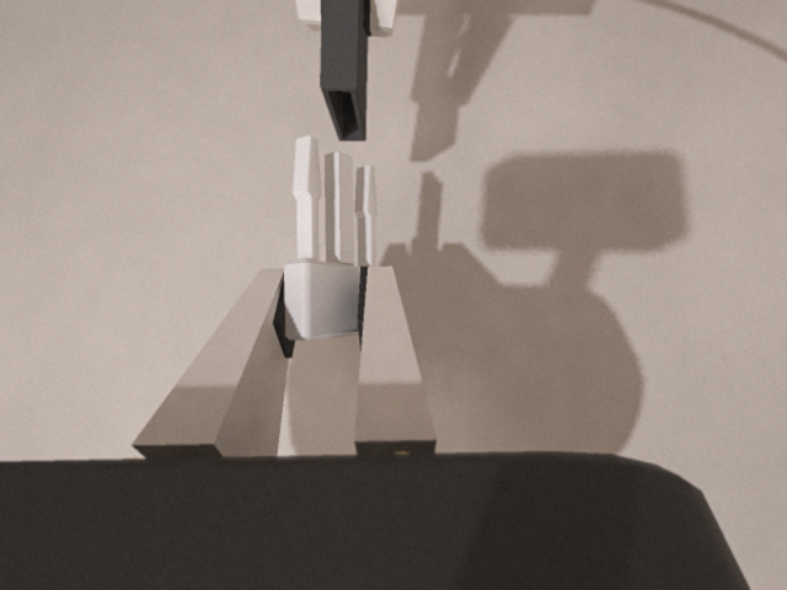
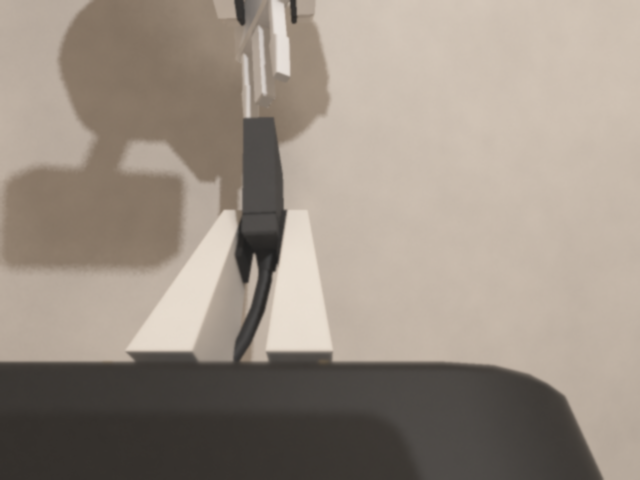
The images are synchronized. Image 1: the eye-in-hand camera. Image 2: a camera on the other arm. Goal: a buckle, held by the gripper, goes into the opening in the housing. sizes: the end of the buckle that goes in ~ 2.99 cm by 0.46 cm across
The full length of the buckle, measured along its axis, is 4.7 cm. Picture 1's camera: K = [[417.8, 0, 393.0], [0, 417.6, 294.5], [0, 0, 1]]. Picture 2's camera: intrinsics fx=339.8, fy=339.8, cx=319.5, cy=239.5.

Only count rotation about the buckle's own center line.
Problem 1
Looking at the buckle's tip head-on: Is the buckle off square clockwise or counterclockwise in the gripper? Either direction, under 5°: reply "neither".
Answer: Clockwise
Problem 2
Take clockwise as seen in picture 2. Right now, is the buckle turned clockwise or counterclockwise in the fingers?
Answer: Clockwise
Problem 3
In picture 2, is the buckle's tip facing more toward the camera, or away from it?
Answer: Toward
